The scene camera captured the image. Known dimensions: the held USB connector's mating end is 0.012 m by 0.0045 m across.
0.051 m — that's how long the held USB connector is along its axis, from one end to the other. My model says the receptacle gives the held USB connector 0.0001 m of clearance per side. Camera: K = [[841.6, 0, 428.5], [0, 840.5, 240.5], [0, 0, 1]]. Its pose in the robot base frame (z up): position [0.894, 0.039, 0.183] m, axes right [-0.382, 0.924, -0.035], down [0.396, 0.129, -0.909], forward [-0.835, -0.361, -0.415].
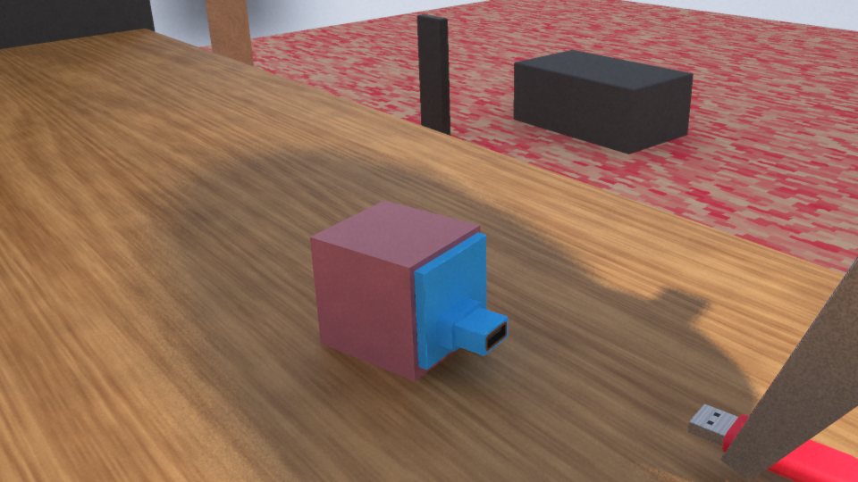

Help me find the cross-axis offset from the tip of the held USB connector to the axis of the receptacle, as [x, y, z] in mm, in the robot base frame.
[-1.3, 0.3, 4.0]
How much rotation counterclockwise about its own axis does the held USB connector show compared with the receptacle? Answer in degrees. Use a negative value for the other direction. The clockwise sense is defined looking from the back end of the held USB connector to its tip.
0
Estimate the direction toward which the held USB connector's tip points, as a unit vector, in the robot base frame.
[-0.29, -0.96, 0.02]
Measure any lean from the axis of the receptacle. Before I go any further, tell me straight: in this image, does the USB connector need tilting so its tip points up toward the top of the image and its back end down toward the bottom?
No
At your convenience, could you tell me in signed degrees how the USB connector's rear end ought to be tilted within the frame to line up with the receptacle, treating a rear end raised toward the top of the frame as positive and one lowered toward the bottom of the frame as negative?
+2°
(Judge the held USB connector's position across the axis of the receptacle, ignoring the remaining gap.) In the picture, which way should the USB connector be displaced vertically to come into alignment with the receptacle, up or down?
Up
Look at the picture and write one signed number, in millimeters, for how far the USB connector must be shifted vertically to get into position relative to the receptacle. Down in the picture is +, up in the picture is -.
-4.1 mm
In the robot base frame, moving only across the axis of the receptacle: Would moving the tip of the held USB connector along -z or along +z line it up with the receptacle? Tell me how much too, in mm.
4.0 mm +z
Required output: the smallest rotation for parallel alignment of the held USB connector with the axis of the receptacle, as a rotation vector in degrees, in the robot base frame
[1, 0, 2]
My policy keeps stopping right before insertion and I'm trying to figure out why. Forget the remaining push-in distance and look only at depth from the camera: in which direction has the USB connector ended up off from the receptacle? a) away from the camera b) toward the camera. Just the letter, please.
a
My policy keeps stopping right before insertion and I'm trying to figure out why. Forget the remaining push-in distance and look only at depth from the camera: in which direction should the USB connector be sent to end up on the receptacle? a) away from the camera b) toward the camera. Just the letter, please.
b
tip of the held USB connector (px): (695, 417)
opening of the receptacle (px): (496, 336)
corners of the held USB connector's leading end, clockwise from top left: (704, 403), (702, 414), (687, 432), (688, 421)
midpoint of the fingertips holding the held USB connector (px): (749, 446)
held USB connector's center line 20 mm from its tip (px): (757, 442)
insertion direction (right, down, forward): [-0.80, -0.23, 0.56]
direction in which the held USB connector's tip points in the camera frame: [-0.77, -0.26, 0.58]
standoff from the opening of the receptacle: 77.6 mm
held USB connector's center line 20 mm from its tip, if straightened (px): (758, 439)
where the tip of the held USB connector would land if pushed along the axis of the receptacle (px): (494, 347)
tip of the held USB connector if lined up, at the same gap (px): (698, 405)
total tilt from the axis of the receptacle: 3°
